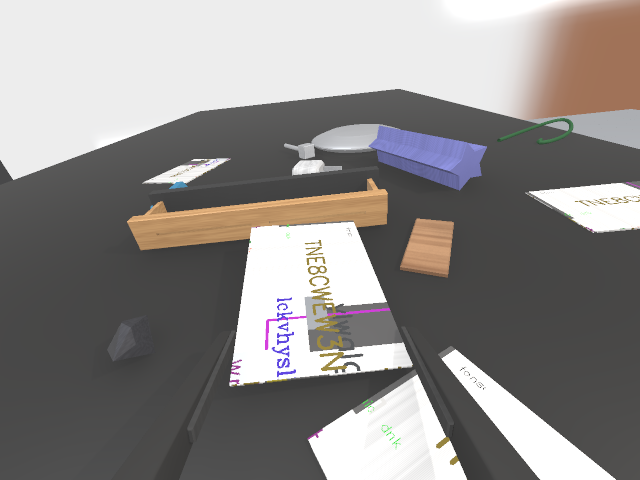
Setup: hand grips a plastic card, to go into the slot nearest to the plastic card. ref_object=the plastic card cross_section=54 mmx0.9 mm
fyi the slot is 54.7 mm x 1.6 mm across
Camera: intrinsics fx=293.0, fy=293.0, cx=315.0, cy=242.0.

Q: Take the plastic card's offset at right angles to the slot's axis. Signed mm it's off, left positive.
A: 7.9 mm
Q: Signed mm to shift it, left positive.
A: -7.9 mm
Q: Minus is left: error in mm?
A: -7.9 mm
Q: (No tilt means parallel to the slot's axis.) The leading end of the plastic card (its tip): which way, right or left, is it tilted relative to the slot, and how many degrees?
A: Left, 4°
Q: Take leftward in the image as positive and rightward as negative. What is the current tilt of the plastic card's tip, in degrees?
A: 4°
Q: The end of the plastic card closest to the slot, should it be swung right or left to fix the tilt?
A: It should be swung right.
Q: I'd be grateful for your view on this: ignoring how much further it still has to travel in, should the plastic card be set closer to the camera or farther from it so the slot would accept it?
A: farther
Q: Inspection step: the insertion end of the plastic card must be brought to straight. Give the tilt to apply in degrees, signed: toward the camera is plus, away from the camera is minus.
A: -4°
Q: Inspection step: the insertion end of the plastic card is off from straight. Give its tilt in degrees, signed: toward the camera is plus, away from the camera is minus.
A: 4°
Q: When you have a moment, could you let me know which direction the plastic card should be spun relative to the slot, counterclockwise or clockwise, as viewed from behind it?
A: Counterclockwise
